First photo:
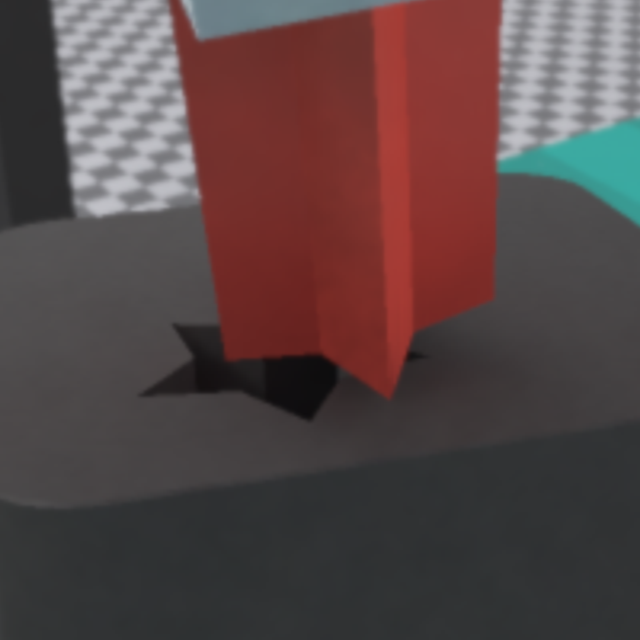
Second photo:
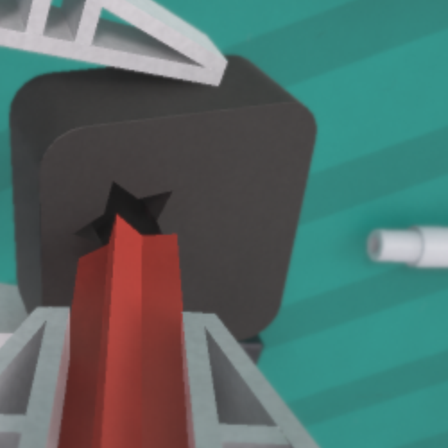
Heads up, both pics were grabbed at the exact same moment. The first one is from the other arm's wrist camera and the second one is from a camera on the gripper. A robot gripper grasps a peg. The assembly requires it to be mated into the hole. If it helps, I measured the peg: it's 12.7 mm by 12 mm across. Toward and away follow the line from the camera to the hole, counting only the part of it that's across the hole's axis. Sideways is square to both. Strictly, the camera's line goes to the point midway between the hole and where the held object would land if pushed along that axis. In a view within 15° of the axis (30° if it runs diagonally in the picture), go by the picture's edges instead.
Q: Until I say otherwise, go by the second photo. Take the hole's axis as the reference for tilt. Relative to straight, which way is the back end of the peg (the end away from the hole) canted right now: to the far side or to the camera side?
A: Camera side
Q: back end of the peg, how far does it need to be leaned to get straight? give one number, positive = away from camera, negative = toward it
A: +16°
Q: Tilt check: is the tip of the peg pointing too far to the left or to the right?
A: right
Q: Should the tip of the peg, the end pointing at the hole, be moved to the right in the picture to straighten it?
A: No
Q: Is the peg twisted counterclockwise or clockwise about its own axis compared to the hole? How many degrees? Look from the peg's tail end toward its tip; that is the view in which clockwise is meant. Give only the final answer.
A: 0 deg
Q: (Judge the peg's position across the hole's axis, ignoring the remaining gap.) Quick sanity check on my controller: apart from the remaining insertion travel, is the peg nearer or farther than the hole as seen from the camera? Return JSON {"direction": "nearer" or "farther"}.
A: {"direction": "farther"}
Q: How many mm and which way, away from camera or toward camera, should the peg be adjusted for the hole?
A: 3.1 mm toward the camera.
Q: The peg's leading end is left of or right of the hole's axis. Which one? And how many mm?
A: 1.8 mm left
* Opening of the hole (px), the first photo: (276, 357)
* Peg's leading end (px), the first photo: (350, 299)
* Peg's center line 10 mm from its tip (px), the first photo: (338, 124)
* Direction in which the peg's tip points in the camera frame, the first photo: [0.05, 0.72, 0.69]
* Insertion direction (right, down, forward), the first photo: [0.03, 0.92, 0.38]
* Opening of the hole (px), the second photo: (127, 225)
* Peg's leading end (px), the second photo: (131, 260)
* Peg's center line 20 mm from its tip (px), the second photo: (129, 355)
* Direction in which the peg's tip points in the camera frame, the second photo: [0.05, -0.50, 0.86]
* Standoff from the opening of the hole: 2.4 mm
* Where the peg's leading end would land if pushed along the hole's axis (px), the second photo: (125, 249)
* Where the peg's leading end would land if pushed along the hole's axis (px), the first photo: (352, 347)
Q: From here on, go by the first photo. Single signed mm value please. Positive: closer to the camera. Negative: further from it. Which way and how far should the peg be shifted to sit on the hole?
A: 0.6
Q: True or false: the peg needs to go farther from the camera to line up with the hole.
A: False
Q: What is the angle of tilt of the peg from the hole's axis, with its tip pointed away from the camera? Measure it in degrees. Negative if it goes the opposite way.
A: 21
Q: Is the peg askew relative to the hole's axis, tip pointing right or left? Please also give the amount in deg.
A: 2 deg right
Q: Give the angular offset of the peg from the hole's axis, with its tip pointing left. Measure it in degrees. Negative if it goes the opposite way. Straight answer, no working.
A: -2
